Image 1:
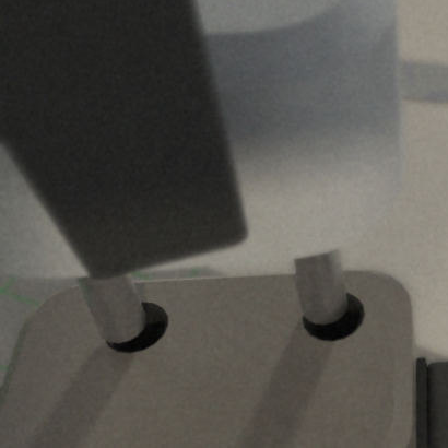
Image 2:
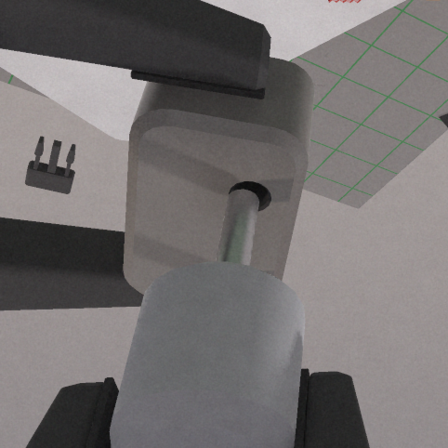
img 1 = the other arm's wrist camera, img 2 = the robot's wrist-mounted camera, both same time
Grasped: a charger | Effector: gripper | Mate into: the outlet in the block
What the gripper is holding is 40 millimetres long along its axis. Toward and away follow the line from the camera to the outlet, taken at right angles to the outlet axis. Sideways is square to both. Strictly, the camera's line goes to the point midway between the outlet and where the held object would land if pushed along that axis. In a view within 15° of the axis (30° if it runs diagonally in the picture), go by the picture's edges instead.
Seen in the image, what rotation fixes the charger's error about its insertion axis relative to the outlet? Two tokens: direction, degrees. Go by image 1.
clockwise 4
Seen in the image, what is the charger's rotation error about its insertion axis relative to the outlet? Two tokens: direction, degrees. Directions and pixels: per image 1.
anticlockwise 4
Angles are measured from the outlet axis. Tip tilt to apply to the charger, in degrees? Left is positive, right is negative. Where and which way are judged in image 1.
-2°
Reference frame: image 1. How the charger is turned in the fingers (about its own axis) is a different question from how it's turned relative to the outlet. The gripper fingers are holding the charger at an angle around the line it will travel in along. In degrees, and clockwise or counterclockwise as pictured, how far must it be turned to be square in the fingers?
12 degrees, counterclockwise
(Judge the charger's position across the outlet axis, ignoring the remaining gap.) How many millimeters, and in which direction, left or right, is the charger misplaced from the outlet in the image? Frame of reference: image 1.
0.8 mm, left
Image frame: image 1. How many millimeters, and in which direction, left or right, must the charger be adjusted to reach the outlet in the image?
0.8 mm, right
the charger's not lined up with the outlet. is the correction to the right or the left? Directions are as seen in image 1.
to the right
